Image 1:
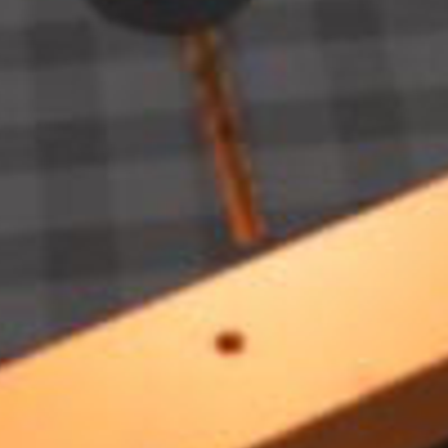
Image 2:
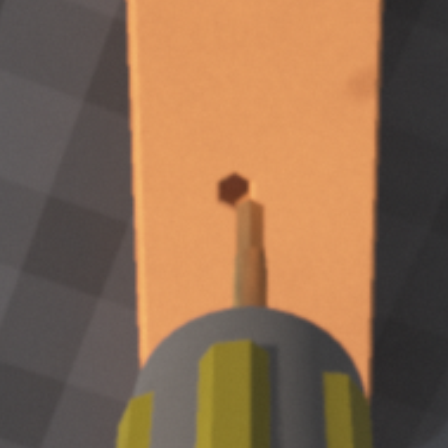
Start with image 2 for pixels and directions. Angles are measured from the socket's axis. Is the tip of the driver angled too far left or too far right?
Too far right

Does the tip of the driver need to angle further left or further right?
Further left

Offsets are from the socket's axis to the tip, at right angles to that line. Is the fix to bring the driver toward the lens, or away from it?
Away from the lens, 3 mm.

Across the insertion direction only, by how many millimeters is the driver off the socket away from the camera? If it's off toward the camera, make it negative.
-3 mm

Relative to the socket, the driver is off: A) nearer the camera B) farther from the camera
A

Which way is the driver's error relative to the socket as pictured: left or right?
Right

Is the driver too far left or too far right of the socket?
right

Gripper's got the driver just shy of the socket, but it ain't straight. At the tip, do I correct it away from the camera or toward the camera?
Away
